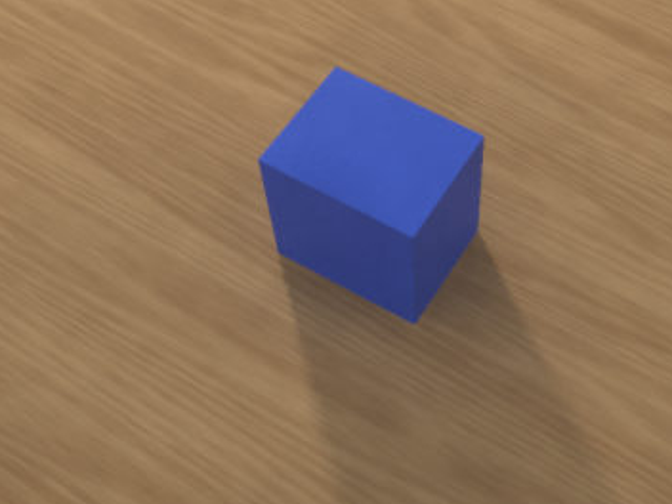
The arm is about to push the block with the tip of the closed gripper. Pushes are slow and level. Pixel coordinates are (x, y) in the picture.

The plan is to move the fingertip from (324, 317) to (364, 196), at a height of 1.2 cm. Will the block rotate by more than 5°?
Yes.
